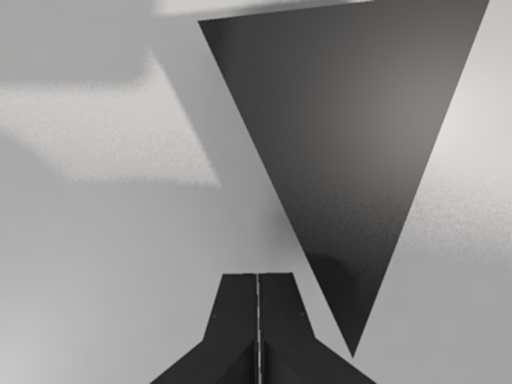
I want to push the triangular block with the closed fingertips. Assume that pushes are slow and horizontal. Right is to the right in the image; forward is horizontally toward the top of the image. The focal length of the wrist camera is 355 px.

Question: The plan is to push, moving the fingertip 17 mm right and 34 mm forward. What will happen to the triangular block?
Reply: It slides, and turns counterclockwise by about 45° (seen from above).

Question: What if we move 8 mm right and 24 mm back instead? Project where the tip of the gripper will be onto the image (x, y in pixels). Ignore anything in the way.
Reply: (284, 367)
